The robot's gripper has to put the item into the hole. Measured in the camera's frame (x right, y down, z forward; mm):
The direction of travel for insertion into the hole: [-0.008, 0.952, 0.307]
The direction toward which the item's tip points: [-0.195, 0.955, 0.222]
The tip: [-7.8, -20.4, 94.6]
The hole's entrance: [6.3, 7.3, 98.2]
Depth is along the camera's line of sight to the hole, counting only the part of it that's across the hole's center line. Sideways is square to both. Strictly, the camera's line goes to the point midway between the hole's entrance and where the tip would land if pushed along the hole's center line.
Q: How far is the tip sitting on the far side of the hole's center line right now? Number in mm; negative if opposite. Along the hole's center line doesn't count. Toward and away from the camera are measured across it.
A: 5.2
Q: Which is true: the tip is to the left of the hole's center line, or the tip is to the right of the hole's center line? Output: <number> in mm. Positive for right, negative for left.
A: -14.3
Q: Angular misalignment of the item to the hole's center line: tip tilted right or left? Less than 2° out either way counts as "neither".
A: Left
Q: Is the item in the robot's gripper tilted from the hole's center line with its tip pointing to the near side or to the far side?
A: Near side
